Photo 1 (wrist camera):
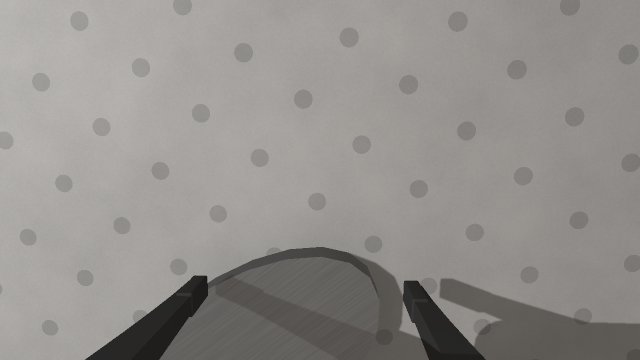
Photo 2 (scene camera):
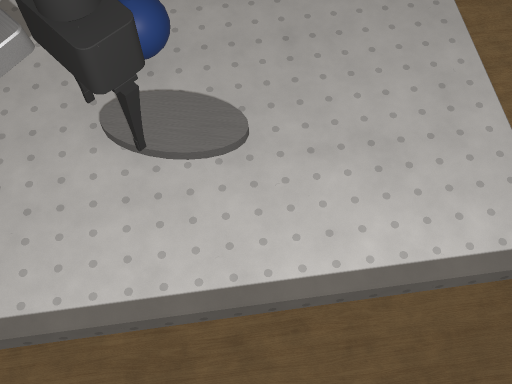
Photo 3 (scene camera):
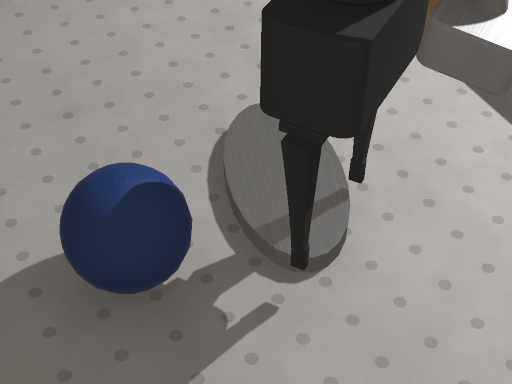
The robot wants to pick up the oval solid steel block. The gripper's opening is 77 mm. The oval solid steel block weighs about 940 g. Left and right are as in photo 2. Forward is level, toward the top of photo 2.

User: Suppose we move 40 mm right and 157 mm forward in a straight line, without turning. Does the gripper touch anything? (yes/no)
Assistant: yes
